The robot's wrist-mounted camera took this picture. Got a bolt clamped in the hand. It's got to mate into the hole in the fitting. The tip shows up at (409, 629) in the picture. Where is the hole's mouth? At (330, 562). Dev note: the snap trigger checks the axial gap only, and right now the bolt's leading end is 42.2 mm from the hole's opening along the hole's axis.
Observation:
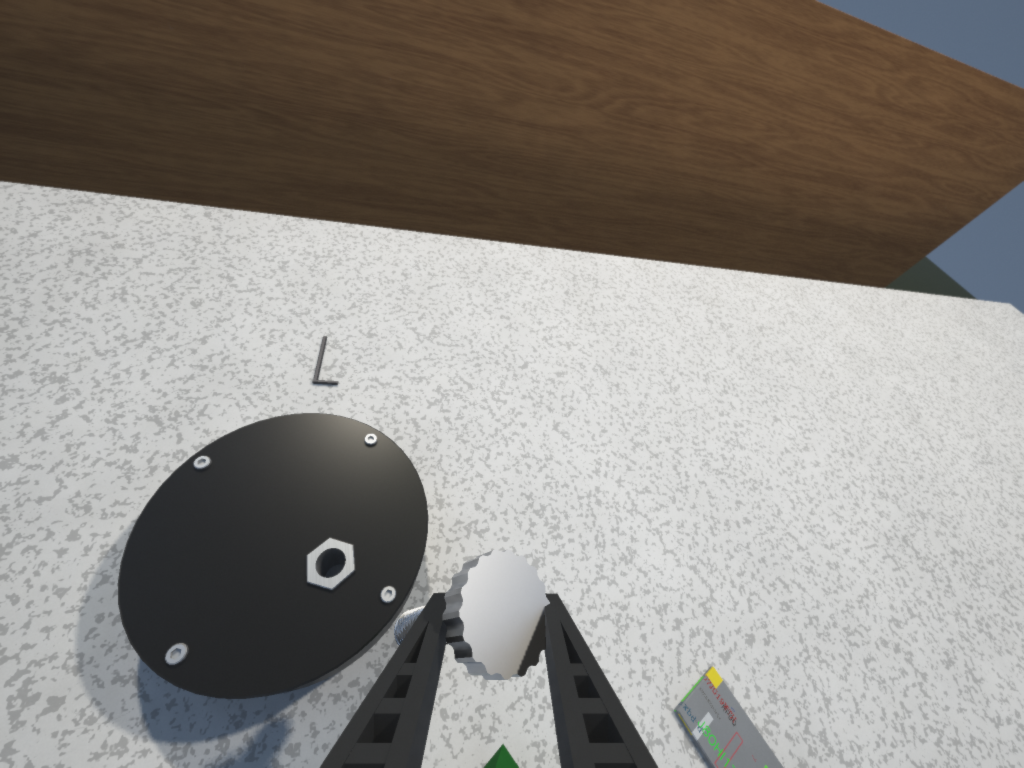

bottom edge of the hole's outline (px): (326, 577)
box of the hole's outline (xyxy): [315, 547, 345, 577]
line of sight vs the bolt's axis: 24°
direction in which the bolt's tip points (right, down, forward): [-0.59, 0.50, 0.64]
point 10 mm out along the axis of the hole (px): (328, 557)
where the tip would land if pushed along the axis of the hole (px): (404, 637)
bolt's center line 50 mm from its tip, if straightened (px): (419, 612)
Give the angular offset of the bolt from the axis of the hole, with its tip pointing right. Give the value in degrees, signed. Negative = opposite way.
-21
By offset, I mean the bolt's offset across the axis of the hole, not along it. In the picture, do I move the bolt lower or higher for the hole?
Move it higher in the picture.
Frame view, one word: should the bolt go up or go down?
up
